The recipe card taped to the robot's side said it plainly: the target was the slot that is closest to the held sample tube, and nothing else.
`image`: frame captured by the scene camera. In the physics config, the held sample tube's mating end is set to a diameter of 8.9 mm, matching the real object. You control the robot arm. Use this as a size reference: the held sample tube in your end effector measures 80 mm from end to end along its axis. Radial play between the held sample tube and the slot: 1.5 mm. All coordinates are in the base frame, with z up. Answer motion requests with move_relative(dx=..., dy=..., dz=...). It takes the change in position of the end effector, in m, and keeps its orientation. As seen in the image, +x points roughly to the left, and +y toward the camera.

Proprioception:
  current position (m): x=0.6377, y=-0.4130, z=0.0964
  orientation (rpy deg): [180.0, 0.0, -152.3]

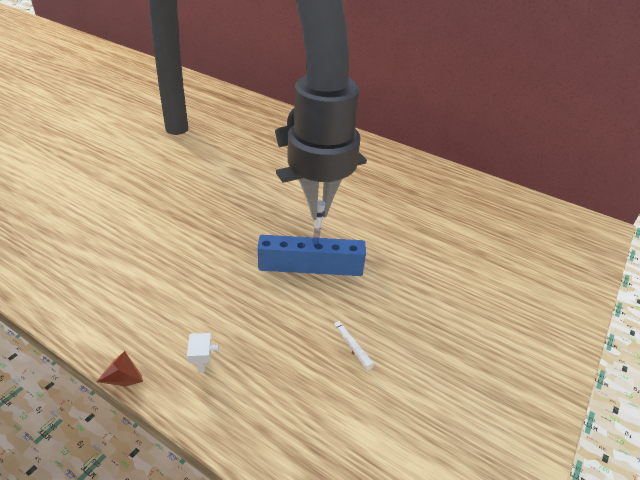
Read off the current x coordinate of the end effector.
0.6377 m
